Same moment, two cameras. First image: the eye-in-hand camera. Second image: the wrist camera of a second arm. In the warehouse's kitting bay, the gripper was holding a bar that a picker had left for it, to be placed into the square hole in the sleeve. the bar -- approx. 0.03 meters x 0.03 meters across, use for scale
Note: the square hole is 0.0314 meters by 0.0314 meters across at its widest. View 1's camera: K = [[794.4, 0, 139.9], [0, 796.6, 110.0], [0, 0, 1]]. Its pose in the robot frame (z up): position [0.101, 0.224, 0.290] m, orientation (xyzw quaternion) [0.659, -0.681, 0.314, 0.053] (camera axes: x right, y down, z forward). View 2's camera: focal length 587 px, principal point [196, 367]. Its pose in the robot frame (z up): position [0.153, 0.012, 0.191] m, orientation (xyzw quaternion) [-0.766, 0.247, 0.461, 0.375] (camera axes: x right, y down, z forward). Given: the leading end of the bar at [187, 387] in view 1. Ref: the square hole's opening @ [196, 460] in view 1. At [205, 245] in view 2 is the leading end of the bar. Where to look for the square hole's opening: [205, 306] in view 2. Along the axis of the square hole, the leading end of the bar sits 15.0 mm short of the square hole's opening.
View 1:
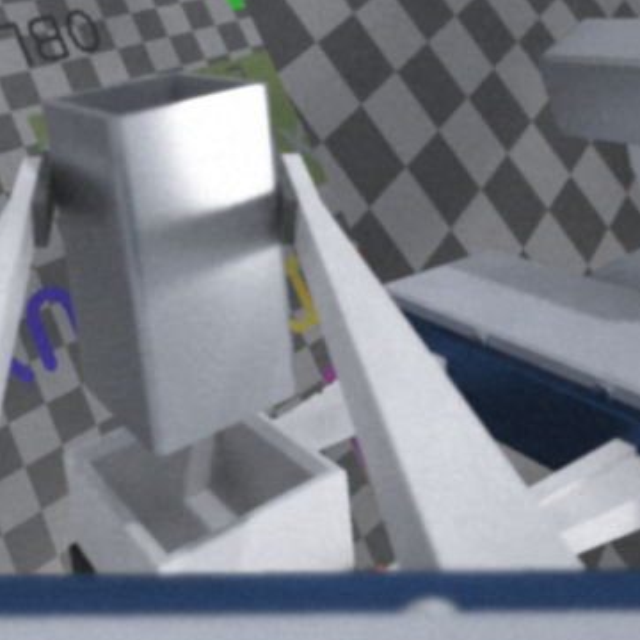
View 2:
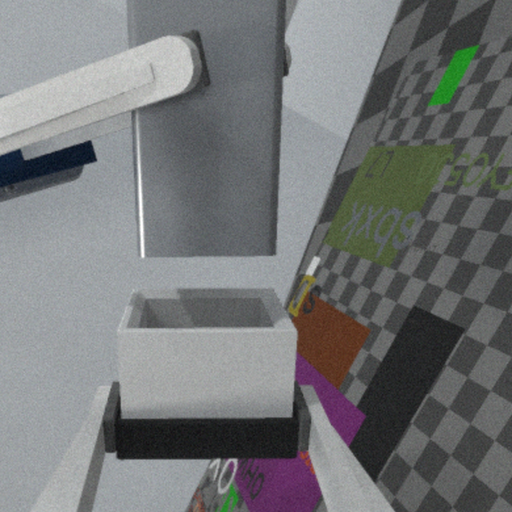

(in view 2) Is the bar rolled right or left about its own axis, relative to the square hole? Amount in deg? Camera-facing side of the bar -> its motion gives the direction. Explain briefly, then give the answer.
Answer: Across its leading end, its midline runs from [141, 245] to [268, 244]
Matched to the square hole, that would run from [141, 245] to [268, 244]
So it's rolled about 0°
Answer: 0 degrees
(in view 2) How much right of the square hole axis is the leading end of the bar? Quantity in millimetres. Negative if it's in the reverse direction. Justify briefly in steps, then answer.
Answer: Leading end at [205, 245], square hole at [205, 306]
Gap along the axis ≈ 15.0 mm
Pushed straight in, it lands at [205, 306]
Its miss has a component of 0.0 px left
Scale that way ≈ 4.06 px/mm
Offset = 0.0 / 4.06 = 0.0 mm
Answer: 0.0
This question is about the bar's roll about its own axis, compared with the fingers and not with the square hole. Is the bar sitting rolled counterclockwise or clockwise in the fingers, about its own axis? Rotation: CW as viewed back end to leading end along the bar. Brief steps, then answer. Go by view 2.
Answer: Across its leading end, its midline runs from [141, 245] to [268, 244]
Square in the fingers, that would run from [151, 240] to [264, 249]
So it's rolled about 28° counterclockwise
Answer: counterclockwise
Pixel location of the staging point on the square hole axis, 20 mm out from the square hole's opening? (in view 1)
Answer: [183, 362]
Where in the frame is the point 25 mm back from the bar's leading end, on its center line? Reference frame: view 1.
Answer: [170, 261]
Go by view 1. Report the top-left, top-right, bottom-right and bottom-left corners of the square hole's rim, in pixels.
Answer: [87, 453], [218, 395], [315, 467], [166, 545]
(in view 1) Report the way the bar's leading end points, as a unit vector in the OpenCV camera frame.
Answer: [0.13, 0.97, 0.19]
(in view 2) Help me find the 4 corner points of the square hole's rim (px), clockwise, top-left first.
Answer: [145, 291], [261, 290], [277, 324], [136, 325]
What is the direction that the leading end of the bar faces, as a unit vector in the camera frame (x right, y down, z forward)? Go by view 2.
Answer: [0.01, 0.93, 0.36]
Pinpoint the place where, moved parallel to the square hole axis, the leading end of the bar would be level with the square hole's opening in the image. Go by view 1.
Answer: [196, 460]
